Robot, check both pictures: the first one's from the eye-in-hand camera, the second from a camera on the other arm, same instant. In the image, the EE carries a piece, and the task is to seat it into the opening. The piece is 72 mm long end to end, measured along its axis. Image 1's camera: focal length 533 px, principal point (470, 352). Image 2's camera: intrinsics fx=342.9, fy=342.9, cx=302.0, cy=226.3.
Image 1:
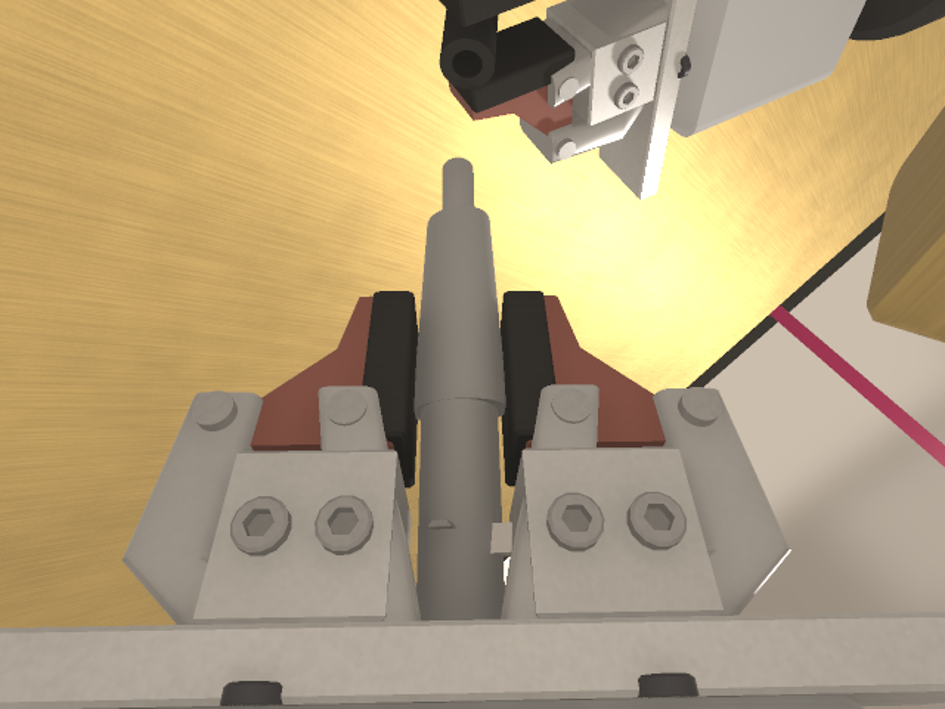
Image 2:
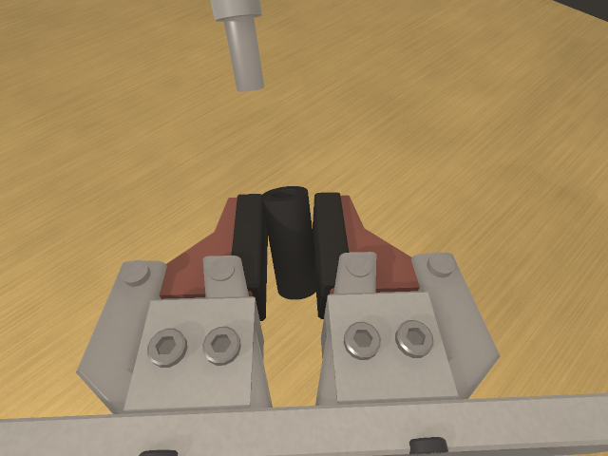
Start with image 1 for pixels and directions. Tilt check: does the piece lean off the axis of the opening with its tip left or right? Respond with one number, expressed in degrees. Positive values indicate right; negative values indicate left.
-4.6
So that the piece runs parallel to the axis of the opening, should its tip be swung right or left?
right
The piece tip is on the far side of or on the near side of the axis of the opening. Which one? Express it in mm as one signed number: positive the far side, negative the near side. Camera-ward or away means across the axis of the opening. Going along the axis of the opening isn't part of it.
+3.6
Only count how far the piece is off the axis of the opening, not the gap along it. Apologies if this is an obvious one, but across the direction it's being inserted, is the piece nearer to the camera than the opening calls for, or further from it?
further
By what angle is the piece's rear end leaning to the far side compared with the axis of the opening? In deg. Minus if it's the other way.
-1.4
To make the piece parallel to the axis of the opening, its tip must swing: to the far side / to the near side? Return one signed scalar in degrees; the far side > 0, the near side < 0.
-1.4
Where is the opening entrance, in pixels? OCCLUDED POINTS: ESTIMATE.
(467, 64)
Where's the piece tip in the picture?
(457, 168)
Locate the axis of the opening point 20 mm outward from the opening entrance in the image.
(458, 145)
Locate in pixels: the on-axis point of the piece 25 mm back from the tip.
(458, 290)
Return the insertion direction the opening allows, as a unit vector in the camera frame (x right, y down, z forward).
[0.07, -0.91, 0.42]
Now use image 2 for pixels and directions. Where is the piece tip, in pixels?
(250, 89)
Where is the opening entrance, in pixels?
(284, 193)
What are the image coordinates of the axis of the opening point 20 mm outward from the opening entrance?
(270, 96)
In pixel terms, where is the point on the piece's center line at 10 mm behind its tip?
(240, 30)
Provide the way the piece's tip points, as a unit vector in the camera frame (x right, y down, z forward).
[0.11, 0.87, 0.47]
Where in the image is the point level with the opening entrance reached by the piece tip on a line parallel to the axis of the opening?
(268, 194)
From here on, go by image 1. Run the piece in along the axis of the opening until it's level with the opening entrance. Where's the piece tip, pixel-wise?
(466, 82)
